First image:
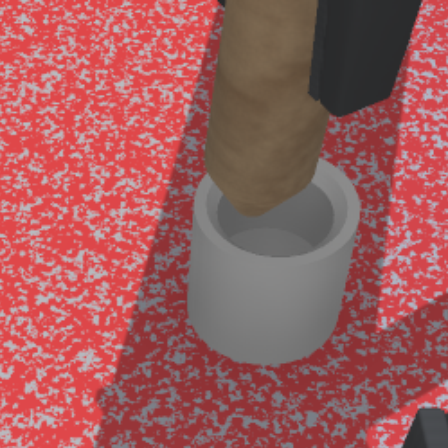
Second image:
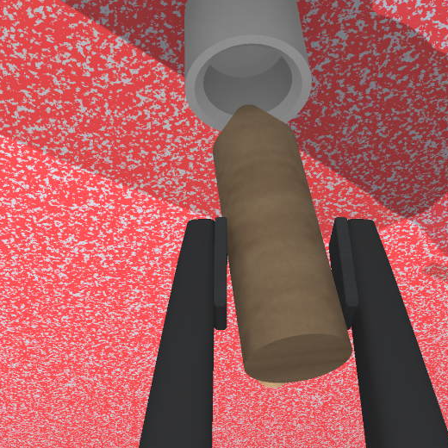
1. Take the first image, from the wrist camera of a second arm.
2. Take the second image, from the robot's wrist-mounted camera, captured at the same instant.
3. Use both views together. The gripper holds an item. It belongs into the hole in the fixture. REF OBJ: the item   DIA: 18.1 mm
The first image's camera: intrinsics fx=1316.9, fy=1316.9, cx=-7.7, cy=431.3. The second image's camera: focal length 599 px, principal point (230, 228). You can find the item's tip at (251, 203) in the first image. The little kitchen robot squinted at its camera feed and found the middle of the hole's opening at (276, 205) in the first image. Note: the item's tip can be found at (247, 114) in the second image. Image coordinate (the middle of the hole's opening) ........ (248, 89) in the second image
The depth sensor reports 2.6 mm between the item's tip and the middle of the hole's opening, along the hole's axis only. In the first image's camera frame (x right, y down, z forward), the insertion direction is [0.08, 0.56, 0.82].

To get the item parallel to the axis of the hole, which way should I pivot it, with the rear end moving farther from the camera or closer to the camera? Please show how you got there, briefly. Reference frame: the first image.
If it were straight, the item would be seen about 44° from end-on
It's seen about 41° from end-on
Its rear end leans 44 - 41 = 3° closer to the camera, so its tip points farther from the camera
Answer: Farther

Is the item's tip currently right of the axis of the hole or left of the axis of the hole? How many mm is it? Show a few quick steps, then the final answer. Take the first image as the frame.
Tip at (251, 203), hole at (276, 205)
Gap along the axis ≈ 2.6 mm
Pushed straight in, it lands at (249, 214)
Its miss has a component of 25.0 px left
Scale that way ≈ 5.93 px/mm
Offset = 25.0 / 5.93 = 4.2 mm
Answer: 4.2 mm left

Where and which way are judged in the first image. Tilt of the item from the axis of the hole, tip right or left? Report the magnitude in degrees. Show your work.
Tip at (251, 203)
30 mm back along its center line: (277, 71)
If it were straight, that would be at (268, 63)
The difference has a component of 10.4 px right
At about 6.76 px/mm, that's 10.4 / 6.76 = 1.5 mm
Its rear end leans asin(1.5 / 30) = 3° that way, so its tip points left
Answer: 3 degrees left

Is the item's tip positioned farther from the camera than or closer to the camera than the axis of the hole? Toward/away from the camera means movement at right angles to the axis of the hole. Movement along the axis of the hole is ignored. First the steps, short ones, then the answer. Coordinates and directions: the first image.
The first image: tip at (251, 203), hole at (276, 205)
The second image: tip at (247, 114), hole at (248, 89)
Let g be the gap along the axis, d the offset away from the first image's camera, and s the offset to the right in the first image
s ≈ -4.2 mm
In the first image it looks -0.2 mm out along the axis: 0.7 g + 0.71 d + 0.01 s = -0.2
In the second image it looks 5.5 mm out along the axis: 0.65 g - 0.52 d - 0.56 s = 5.5
Solving: g = 2.6 mm, d = -2.8 mm
Answer: Closer
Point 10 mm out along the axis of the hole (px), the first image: (282, 162)
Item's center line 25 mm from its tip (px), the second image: (264, 198)
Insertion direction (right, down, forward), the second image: [-0.05, -0.80, 0.60]
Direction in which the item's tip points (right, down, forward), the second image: [-0.12, -0.79, 0.60]
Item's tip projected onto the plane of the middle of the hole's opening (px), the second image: (246, 106)
